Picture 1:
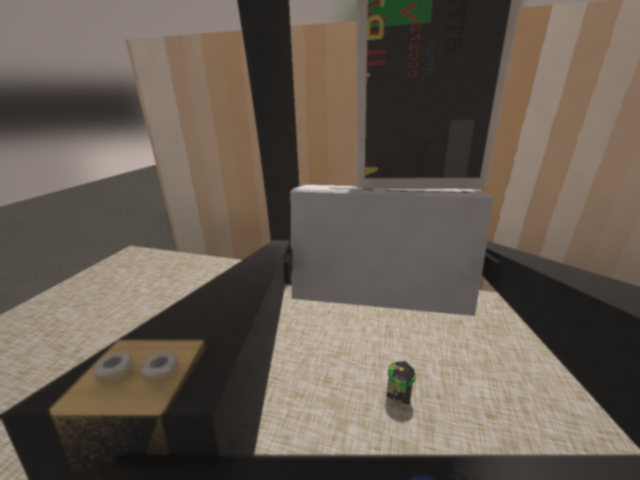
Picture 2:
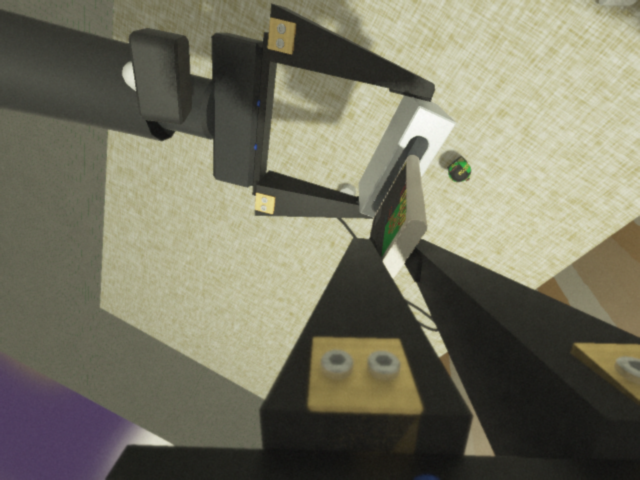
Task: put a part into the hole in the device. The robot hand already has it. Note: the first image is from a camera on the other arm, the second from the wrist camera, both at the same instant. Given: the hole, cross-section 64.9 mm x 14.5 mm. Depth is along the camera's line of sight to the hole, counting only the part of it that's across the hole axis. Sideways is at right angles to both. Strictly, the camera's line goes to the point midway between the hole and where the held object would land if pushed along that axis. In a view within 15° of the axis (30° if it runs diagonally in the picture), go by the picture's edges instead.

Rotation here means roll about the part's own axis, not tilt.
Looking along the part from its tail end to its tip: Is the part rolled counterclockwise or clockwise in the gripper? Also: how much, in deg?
21° clockwise

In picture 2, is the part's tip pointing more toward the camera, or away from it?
Away

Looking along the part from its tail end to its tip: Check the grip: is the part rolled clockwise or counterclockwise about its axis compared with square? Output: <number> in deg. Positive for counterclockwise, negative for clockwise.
-21

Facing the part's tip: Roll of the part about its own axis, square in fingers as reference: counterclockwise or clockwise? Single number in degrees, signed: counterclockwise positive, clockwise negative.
+21
